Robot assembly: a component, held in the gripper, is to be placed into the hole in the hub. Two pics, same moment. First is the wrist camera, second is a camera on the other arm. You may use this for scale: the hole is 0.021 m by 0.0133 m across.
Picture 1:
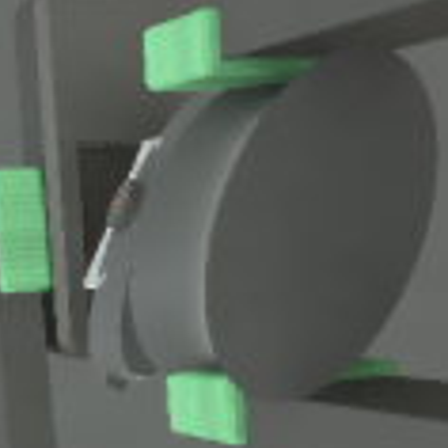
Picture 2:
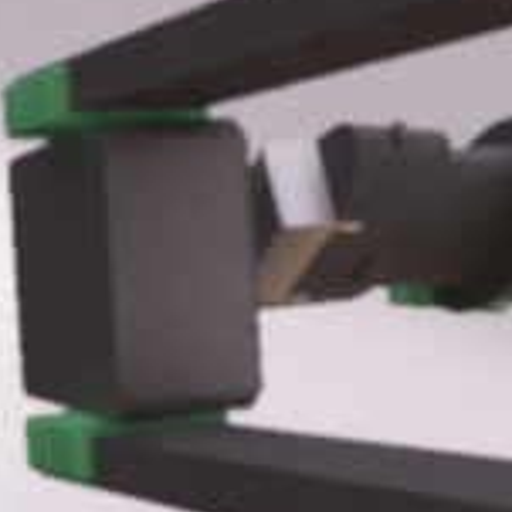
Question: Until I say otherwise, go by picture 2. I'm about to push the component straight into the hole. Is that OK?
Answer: Not yet. Twist the component 28° anticlockwise, as seen from its tail end. Then push it straight in.
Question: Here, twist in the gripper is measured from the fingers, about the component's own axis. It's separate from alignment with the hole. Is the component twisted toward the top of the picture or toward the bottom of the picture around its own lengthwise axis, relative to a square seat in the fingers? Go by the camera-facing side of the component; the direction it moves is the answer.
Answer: Up
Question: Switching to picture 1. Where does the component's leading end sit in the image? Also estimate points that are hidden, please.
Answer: (152, 230)
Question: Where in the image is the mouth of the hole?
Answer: (143, 231)
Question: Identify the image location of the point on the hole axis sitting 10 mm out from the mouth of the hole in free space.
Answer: (164, 230)
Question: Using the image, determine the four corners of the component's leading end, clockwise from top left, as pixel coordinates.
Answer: (142, 145), (217, 181), (162, 315), (85, 281)
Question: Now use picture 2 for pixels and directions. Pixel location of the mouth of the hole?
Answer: (208, 228)
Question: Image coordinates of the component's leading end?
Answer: (247, 225)
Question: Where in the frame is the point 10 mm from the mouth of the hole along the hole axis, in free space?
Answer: (291, 223)
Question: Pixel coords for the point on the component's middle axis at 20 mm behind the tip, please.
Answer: (407, 221)
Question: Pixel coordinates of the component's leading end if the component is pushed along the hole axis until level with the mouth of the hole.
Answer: (208, 227)
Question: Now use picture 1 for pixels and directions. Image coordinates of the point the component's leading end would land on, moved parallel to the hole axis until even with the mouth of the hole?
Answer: (142, 231)
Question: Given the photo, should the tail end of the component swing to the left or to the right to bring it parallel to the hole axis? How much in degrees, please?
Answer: 2° left
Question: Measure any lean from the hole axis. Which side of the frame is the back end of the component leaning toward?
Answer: Right
